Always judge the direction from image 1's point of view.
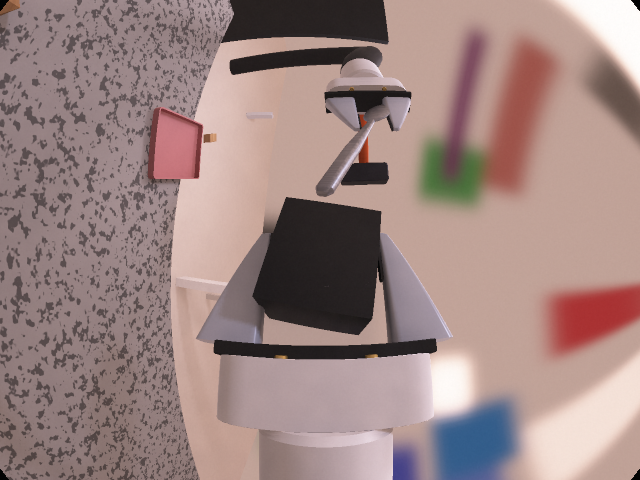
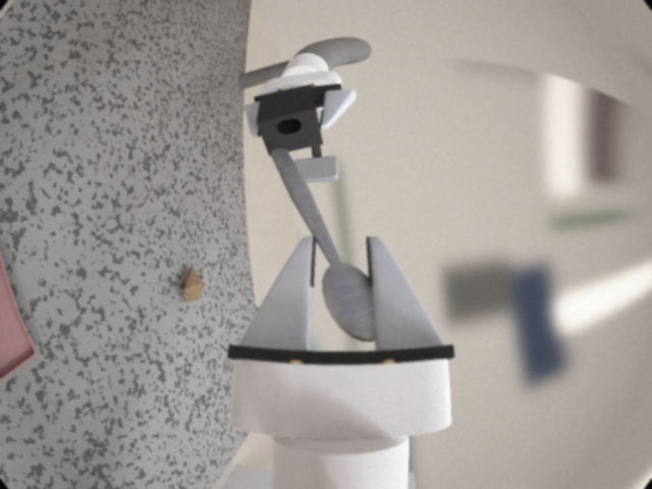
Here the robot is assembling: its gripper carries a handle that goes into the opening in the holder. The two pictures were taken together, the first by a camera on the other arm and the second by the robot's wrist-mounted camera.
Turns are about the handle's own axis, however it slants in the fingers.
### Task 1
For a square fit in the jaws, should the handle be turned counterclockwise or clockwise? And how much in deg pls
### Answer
Clockwise, 16°
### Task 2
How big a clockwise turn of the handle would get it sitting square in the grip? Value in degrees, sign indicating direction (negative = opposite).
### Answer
16
